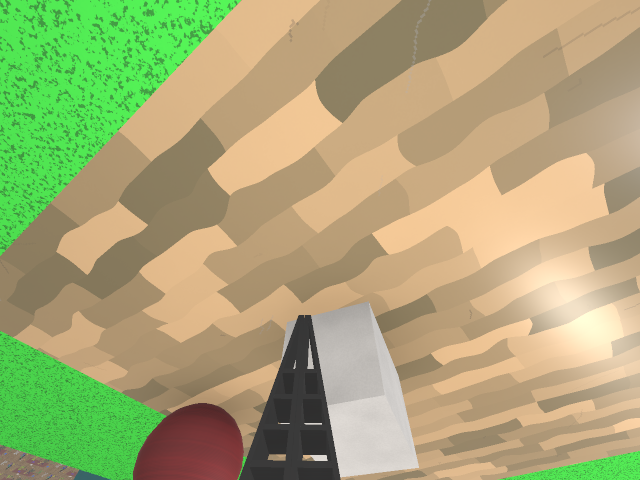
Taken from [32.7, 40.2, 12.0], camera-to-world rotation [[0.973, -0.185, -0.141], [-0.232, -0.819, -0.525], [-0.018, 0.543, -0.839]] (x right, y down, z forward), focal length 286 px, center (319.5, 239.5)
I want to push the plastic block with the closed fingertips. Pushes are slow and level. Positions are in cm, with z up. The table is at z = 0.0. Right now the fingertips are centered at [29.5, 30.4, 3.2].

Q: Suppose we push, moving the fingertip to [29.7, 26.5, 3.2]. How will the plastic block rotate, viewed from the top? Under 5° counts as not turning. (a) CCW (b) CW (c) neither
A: c
